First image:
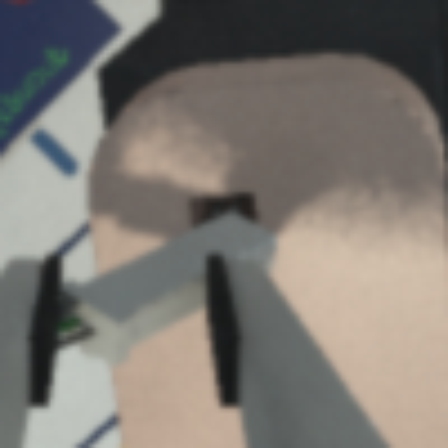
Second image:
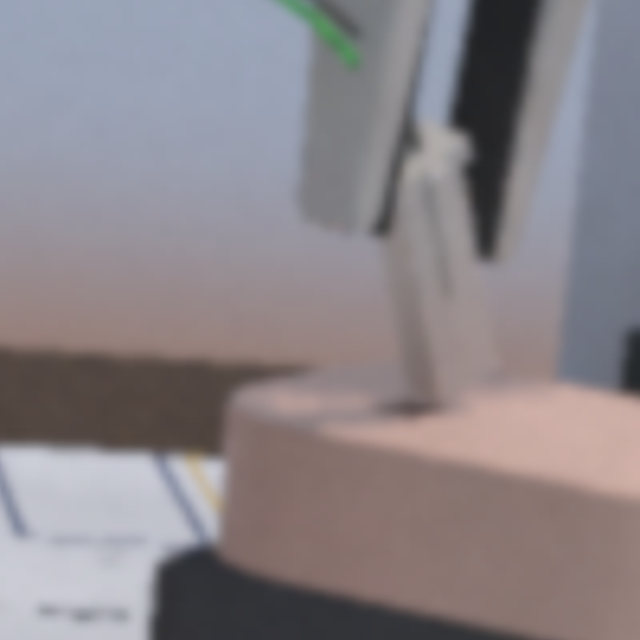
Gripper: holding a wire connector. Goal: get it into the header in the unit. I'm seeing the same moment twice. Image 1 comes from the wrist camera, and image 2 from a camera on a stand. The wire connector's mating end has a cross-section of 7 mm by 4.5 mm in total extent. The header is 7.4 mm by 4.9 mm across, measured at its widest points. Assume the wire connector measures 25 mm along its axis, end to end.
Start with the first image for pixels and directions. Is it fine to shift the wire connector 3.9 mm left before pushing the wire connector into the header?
No. Tilt the wire connector's rear end 28° right and 19° towards the camera, pivoting on its leading end. Turn it 17° counterclockwise, as seen from its rear end. Then make that move, and slide it straight in.
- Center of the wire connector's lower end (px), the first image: (252, 240)
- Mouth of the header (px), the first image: (223, 215)
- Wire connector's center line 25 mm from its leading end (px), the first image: (86, 326)
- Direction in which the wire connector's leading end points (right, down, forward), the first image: [0.70, -0.32, 0.64]
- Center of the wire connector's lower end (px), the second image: (451, 379)
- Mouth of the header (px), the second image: (408, 409)
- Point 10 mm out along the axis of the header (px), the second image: (420, 296)
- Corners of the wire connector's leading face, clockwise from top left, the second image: (405, 391), (461, 348), (497, 367), (442, 411)
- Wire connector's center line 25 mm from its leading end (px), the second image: (410, 155)
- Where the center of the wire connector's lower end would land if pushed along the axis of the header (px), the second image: (448, 409)
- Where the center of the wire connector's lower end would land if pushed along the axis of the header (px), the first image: (255, 232)
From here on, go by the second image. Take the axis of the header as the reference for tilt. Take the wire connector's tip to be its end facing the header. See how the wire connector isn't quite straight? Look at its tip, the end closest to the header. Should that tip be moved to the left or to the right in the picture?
Left
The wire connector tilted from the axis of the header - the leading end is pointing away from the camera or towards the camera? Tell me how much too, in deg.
Away, 32°
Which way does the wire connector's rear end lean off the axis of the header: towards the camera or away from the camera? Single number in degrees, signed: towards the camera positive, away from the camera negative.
+32
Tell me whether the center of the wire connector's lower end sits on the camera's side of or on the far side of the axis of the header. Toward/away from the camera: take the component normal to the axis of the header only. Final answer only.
Far side
